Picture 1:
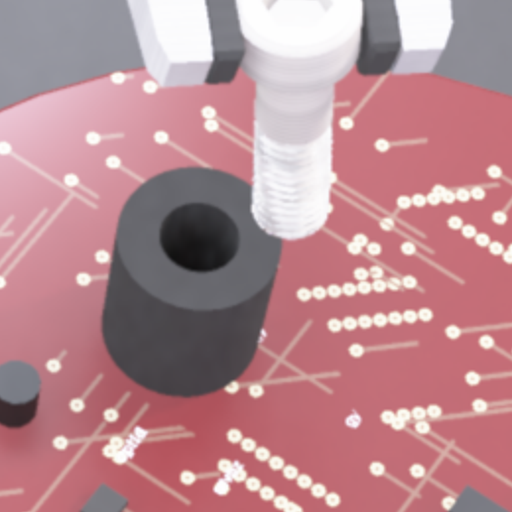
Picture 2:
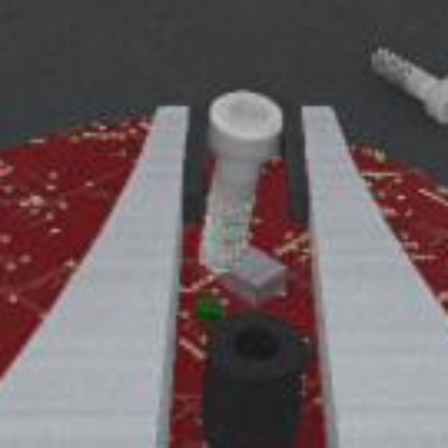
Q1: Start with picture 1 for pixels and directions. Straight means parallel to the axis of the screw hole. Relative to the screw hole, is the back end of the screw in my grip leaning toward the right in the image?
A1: No

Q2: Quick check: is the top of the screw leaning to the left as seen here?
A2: Yes.

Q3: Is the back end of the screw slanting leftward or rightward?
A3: It slants leftward.

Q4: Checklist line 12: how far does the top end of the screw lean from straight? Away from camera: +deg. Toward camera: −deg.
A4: 5°

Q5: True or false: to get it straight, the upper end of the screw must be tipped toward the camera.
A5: True

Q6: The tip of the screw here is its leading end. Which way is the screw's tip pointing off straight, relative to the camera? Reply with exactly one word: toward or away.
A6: toward

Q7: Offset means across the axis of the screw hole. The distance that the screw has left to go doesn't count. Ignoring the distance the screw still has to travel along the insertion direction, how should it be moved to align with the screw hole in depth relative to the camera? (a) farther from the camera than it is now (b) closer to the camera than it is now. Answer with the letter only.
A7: a

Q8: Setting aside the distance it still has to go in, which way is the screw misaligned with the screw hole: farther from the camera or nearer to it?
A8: Nearer

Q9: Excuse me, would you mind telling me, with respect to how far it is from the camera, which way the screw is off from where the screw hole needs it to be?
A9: Too near the camera

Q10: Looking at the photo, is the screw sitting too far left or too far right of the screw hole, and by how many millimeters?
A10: Too far right, 6.6 mm

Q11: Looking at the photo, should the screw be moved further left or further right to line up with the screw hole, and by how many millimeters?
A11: Further left, 6.6 mm
